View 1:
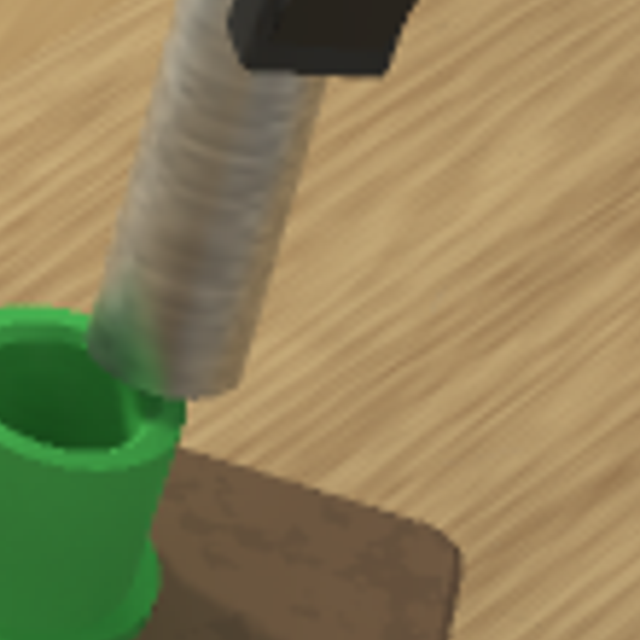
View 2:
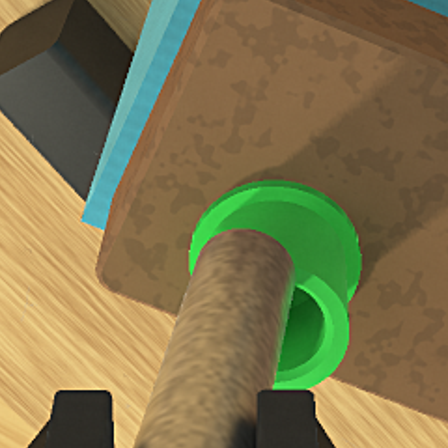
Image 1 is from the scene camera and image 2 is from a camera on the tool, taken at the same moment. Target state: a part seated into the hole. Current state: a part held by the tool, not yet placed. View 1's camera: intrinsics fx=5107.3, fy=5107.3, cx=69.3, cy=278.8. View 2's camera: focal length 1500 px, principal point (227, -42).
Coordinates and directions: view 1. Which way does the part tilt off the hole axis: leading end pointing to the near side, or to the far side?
Near side
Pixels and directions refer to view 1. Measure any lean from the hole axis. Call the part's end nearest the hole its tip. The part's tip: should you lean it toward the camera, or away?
away
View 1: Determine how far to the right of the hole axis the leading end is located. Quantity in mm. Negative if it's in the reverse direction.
6.3
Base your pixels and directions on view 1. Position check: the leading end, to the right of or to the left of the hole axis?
Right
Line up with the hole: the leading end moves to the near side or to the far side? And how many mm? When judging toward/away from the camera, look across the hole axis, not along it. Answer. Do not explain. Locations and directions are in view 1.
6.3 mm to the near side
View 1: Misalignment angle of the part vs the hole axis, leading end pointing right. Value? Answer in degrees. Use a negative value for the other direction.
2
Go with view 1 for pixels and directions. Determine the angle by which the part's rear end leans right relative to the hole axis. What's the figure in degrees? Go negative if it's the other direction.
-2
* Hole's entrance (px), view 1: (63, 386)
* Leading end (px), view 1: (164, 353)
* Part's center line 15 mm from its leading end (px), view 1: (212, 180)
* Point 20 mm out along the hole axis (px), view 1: (130, 168)
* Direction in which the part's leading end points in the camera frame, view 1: [-0.22, 0.84, 0.50]
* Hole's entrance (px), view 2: (273, 331)
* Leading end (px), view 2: (245, 273)
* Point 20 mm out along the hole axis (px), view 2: (270, 435)
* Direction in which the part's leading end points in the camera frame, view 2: [0.15, -0.31, 0.94]
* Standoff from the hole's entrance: 0.8 mm
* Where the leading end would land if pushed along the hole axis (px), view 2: (245, 269)
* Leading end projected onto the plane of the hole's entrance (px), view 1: (161, 362)
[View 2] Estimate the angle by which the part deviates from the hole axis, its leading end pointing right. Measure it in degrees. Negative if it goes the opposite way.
6
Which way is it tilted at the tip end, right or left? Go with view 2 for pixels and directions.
right
